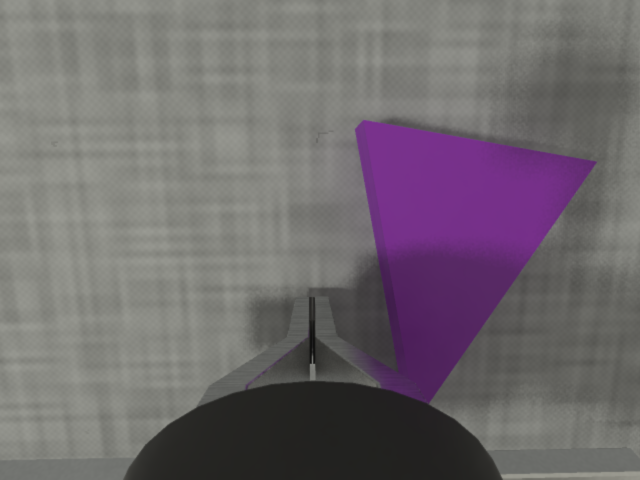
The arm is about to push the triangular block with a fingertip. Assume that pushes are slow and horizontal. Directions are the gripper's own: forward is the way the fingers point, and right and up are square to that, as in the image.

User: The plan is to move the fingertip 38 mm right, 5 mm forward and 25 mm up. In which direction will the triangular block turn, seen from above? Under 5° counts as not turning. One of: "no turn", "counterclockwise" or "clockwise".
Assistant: no turn

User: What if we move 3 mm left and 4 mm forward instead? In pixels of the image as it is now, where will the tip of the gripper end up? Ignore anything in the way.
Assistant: [304, 312]

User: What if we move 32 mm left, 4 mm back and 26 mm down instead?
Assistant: [231, 380]

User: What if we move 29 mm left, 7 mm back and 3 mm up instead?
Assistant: [230, 322]
